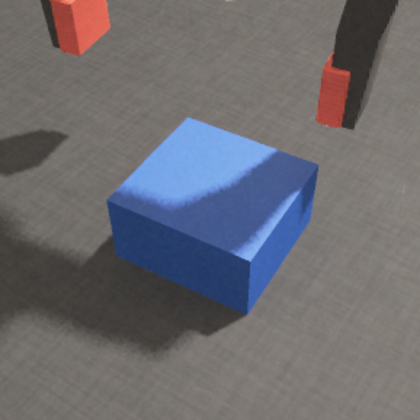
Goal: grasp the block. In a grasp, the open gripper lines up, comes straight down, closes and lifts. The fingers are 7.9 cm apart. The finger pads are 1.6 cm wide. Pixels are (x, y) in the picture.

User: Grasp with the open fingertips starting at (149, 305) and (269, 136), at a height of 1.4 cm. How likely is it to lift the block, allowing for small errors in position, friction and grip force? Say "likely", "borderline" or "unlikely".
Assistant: likely
